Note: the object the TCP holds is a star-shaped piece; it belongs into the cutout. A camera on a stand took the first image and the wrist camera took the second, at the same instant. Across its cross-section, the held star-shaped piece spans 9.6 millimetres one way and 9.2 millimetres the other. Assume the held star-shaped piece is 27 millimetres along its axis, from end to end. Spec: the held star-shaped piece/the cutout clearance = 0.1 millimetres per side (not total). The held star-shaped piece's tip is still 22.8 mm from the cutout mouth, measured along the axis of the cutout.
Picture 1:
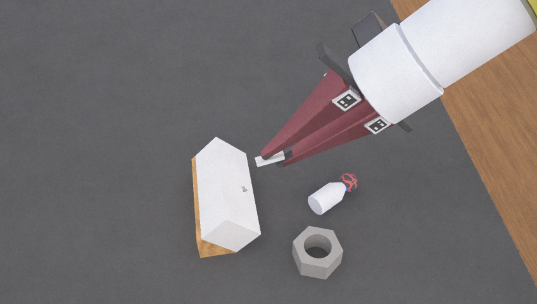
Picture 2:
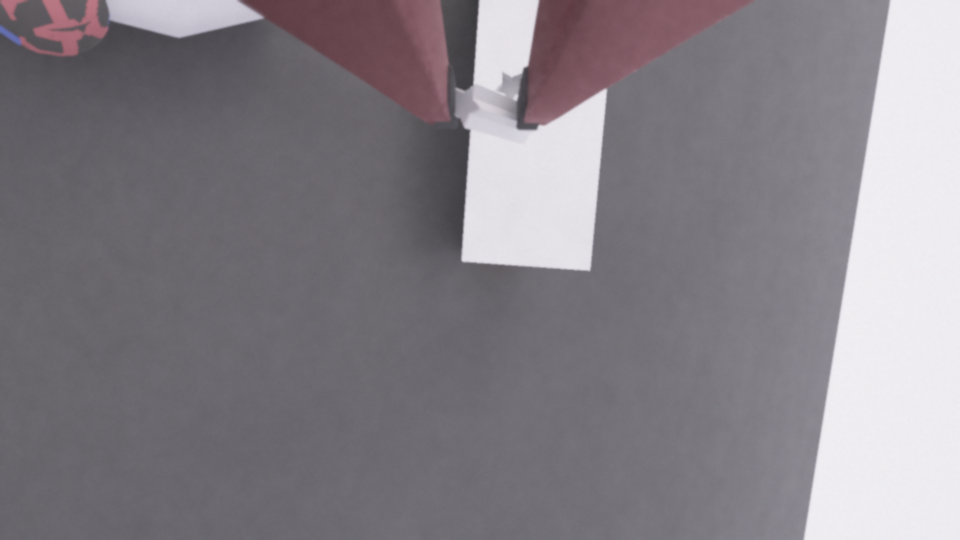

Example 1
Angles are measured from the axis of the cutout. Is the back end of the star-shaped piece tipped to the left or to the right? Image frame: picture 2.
left
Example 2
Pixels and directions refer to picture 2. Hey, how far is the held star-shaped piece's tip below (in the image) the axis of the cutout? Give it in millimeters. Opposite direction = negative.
16.2
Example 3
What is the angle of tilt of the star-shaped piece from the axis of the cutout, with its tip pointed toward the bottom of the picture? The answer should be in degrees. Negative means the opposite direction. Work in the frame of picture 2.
0.6
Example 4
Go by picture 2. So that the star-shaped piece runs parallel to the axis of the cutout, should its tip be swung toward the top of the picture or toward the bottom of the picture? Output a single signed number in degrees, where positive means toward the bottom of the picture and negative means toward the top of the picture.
-0.6
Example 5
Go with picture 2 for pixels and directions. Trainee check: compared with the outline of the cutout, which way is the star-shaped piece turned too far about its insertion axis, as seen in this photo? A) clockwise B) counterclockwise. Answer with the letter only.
B
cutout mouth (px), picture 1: (244,189)
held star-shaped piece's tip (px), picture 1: (255,162)
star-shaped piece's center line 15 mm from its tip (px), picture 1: (271,157)
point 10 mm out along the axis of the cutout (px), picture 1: (251,183)
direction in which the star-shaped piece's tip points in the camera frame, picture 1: [-0.96, 0.27, 0.00]
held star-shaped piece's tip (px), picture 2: (525,125)
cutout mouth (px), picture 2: (510,86)
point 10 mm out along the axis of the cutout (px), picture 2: (512,76)
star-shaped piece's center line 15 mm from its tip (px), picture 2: (494,114)
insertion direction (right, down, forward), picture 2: [-0.01, -0.09, 1.00]
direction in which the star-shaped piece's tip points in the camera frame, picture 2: [0.56, -0.06, 0.83]
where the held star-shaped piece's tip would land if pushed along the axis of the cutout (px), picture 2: (518,139)
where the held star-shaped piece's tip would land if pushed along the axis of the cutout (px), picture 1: (239,175)
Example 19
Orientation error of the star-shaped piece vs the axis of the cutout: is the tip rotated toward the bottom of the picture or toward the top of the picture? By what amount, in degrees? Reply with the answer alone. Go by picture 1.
23.9 degrees up
